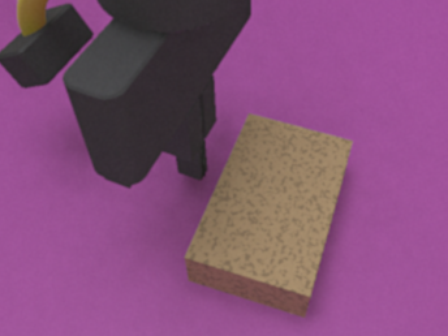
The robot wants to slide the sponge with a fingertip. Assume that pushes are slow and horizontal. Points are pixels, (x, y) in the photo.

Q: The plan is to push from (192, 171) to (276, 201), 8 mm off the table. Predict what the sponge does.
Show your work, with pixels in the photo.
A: In the photo, it goes mostly right.
The center of mass is at (274, 207). Projected to the push's height, it's at (274, 212).
The push's line passes above the center of mass.
Pushing right, above the center of mass, turns it clockwise.
Answer: It slides, and turns clockwise by about 15° (seen from above).
